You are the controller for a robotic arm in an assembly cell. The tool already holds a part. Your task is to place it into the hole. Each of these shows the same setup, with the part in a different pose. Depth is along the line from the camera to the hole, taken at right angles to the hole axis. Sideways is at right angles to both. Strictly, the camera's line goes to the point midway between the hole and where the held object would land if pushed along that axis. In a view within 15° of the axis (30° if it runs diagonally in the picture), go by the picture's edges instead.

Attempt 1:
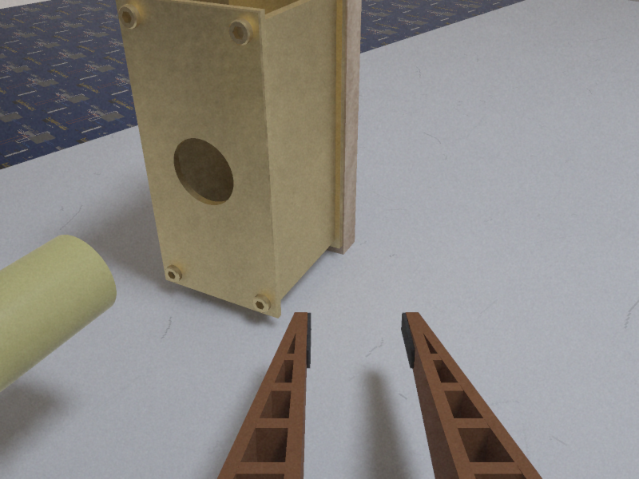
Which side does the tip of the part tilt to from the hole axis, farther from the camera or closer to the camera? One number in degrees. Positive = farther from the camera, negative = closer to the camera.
0.9
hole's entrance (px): (203, 172)
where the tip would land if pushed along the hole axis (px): (205, 186)
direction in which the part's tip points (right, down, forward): [0.46, -0.47, 0.75]
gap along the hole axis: 52 mm

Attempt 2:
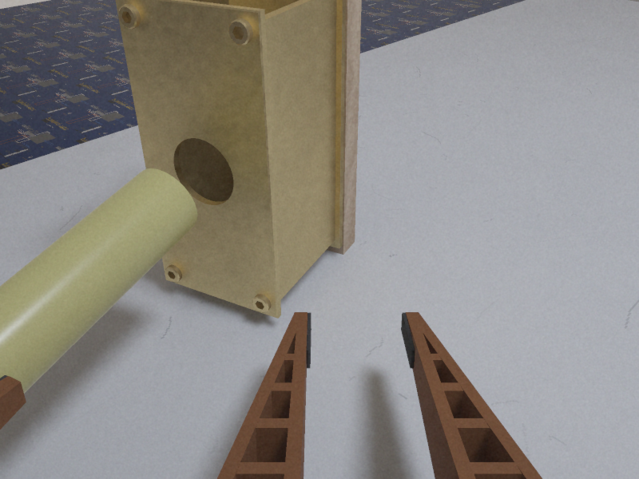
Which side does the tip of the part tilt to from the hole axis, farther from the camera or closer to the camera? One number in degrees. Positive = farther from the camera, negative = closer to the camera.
-4.9
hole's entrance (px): (203, 172)
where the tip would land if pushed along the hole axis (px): (195, 180)
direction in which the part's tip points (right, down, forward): [0.46, -0.60, 0.66]
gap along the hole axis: 14 mm

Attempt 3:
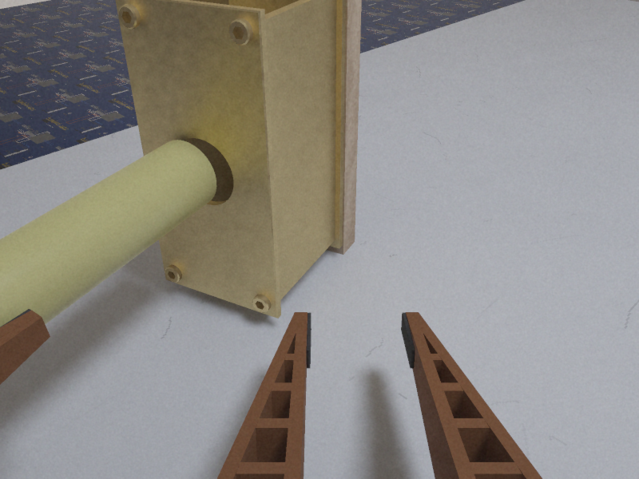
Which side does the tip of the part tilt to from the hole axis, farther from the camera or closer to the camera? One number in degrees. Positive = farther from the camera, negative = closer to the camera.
0.0
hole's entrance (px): (203, 172)
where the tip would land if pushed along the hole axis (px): (191, 170)
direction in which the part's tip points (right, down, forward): [0.46, -0.49, 0.74]
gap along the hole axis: 2 mm

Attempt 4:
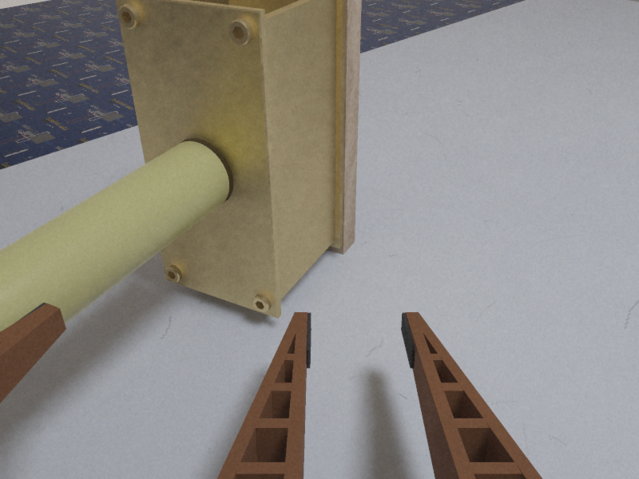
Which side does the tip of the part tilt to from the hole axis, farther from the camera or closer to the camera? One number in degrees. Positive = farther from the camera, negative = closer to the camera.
0.0
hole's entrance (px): (203, 172)
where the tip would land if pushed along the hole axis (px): (203, 172)
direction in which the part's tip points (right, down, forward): [0.46, -0.49, 0.74]
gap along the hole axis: 2 mm
